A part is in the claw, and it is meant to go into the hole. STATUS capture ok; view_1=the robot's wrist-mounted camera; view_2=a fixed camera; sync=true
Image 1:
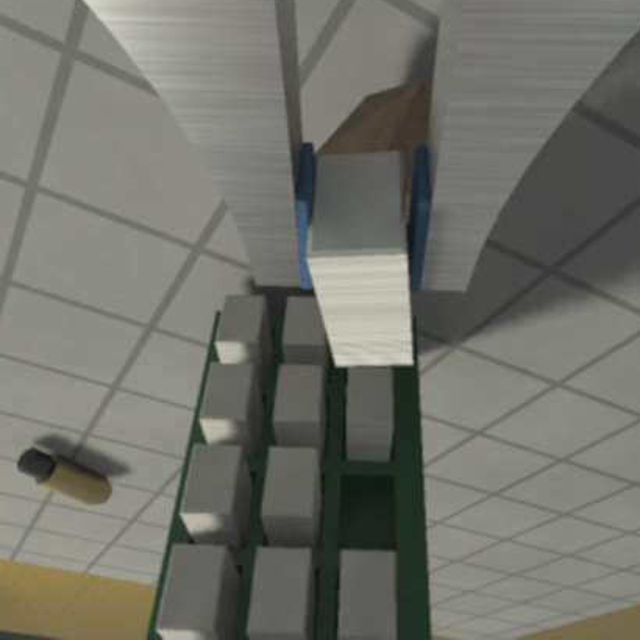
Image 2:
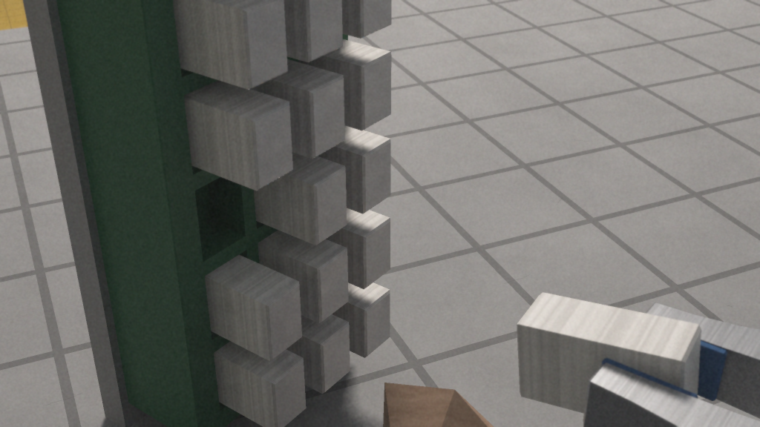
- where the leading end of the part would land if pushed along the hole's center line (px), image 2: [223, 215]
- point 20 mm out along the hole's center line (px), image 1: [369, 482]
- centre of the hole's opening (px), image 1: [367, 511]
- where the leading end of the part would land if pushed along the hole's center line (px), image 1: [364, 509]
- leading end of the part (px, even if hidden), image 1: [374, 319]
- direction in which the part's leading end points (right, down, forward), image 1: [0.10, 0.58, 0.81]
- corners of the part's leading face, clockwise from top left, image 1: [343, 281], [406, 278], [409, 362], [340, 364]
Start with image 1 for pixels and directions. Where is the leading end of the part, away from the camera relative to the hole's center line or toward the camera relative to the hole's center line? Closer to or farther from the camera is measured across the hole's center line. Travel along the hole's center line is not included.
away
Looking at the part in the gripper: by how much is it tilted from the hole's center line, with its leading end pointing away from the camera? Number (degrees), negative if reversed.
7
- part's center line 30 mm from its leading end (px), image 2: [674, 377]
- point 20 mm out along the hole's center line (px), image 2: [279, 238]
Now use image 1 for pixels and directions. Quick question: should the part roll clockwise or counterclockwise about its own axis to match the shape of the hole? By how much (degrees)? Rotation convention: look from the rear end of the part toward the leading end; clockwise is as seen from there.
0°
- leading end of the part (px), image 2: [529, 343]
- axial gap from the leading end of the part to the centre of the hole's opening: 89.3 mm
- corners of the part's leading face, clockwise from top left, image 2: [538, 295], [540, 361], [519, 391], [516, 324]
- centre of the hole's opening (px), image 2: [221, 214]
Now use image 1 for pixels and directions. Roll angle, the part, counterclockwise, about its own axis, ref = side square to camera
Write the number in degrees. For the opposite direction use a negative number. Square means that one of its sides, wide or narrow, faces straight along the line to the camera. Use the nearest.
-7
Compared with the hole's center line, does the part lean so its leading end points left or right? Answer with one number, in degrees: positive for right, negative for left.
6
